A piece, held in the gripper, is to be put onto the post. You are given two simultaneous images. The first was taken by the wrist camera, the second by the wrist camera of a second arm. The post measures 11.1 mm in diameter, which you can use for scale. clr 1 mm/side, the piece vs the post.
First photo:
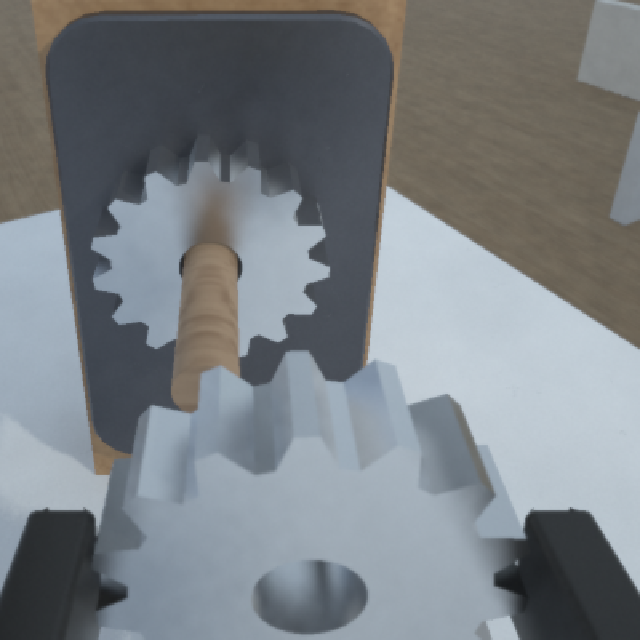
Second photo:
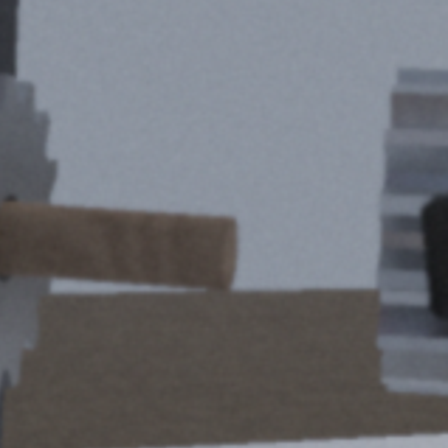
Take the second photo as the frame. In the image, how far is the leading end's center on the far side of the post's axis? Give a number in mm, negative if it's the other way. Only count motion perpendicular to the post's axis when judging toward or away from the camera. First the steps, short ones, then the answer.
The second photo: leading end at [395, 227], post at [231, 254]
The first photo: leading end at [300, 501], post at [205, 392]
Let g be the gap along the axis, d the offset away from the second photo's camera, and s the offset downward in the second photo
s ≈ -5.7 mm
In the second photo it looks 24.7 mm out along the axis: 0.98 g + 0.19 d = 24.7
In the first photo it looks 12.8 mm across the axis (right is positive): 1.0 d - 0.1 s = 12.8
Solving: g = 22.8 mm, d = 12.2 mm
=> 12.2
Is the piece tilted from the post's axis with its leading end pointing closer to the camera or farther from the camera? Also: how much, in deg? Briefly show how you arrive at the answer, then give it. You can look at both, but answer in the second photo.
If it were straight, the piece would be seen about 86° from end-on
It's seen about 84° from end-on
Its back end leans 86 - 84 = 2° closer to the camera, so its leading end points farther from the camera
=> farther, 2 deg
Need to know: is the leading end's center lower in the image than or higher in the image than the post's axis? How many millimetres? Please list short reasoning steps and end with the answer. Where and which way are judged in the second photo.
Leading end at [395, 227], post at [231, 254]
Gap along the axis ≈ 22.8 mm
Pushed straight on, it lands at [248, 217]
Its miss has a component of 37.7 px up in the image
Scale that way ≈ 6.64 px/mm
Offset = 37.7 / 6.64 = 5.7 mm
=> higher, 5.7 mm
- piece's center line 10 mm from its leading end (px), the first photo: [307, 578]
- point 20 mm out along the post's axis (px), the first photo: [201, 503]
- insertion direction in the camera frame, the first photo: [-0.02, -0.44, 0.90]
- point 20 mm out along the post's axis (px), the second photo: [367, 263]
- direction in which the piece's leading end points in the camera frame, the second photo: [-0.99, -0.03, 0.16]
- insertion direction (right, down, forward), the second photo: [-0.99, -0.05, 0.14]
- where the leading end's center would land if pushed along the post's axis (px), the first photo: [286, 373]
